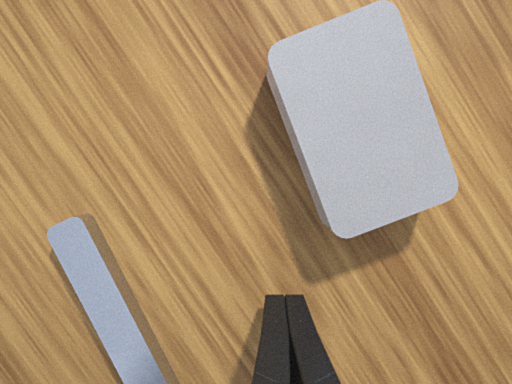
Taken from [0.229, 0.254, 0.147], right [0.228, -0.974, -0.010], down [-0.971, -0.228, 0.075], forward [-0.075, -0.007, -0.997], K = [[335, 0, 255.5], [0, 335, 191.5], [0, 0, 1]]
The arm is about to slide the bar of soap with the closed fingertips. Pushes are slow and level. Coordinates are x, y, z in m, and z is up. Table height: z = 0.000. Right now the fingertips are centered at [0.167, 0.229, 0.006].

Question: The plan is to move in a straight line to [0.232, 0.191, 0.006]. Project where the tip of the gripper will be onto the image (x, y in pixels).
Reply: [408, 192]

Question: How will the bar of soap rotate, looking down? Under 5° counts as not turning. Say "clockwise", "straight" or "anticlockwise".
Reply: anticlockwise

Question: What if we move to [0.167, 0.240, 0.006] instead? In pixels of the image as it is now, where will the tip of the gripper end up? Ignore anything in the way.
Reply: [258, 312]

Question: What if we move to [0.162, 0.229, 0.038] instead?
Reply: [287, 375]

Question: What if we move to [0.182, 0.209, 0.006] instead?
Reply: [336, 295]
